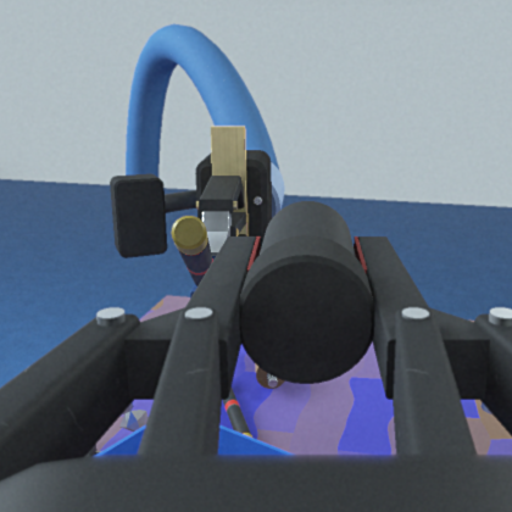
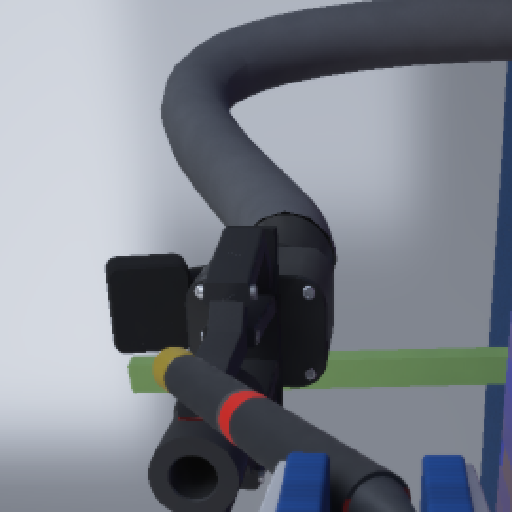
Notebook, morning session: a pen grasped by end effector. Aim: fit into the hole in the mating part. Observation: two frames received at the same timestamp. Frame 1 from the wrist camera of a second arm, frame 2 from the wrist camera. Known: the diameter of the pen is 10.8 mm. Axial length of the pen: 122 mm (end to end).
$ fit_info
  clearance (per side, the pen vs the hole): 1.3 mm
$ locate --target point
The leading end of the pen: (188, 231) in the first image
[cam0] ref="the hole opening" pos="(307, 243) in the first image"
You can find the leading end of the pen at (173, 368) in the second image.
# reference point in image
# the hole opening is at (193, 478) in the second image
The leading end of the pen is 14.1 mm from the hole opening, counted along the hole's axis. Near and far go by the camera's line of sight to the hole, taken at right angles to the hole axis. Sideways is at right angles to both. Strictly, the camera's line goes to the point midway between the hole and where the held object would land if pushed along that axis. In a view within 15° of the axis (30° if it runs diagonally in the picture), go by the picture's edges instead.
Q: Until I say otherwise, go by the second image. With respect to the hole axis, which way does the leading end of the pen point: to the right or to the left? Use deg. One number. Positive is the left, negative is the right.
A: 20
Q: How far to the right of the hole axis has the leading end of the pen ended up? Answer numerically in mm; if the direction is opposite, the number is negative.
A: -17.0
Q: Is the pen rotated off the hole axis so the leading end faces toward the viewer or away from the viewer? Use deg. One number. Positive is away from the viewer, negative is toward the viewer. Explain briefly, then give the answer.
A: Leading end at (173, 368)
50 mm back along its center line: (241, 414)
If it were straight, that would be at (119, 455)
The difference has a component of 76.2 px toward the viewer
At about 4.63 px/mm, that's 76.2 / 4.63 = 16.5 mm
Its back end leans asin(16.5 / 50) = 19° that way, so its leading end points away from the viewer
Answer: 19
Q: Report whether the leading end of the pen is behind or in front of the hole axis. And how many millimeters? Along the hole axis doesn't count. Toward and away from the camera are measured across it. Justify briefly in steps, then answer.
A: The second image: leading end at (173, 368), hole at (193, 478)
The first image: leading end at (188, 231), hole at (307, 243)
Let g be the gap along the axis, d the offset away from the second image's camera, and s the offset to the right in the second image
s ≈ -17.0 mm
In the second image it looks -22.8 mm out along the axis: 0.48 g + 0.87 d + 0.06 s = -22.8
In the first image it looks -36.8 mm across the axis (right is positive): 0.87 d + 0.49 s = -36.8
Solving: g = 13.9 mm, d = -32.7 mm
Answer: in front, 32.7 mm
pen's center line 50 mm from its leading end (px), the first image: (198, 258)
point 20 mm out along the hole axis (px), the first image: (308, 225)
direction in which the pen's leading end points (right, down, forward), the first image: [0.12, -0.19, -0.97]
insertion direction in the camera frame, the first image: [-0.01, 0.28, -0.96]
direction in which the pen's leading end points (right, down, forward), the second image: [-0.44, -0.27, 0.86]
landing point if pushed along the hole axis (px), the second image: (184, 349)
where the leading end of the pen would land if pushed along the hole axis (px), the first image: (179, 244)
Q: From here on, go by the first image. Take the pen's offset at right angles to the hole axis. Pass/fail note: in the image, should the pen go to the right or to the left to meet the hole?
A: To the right
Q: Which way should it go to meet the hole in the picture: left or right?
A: Right
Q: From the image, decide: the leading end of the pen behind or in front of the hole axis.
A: behind
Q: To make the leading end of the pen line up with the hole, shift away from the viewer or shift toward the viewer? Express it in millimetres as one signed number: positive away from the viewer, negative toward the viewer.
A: -13.9
